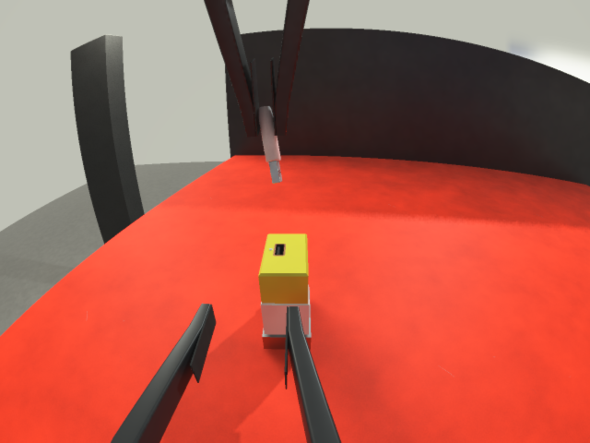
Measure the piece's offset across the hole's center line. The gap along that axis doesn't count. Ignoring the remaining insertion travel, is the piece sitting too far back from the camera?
Yes.
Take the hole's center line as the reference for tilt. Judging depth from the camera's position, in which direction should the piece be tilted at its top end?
Toward the camera's position
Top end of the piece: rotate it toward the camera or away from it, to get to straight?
Toward
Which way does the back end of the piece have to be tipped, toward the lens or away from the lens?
Toward the lens
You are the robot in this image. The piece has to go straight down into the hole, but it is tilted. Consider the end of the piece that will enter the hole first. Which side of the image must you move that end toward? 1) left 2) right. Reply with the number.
1
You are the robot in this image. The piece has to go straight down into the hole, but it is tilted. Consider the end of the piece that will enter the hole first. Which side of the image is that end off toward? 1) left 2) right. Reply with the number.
2
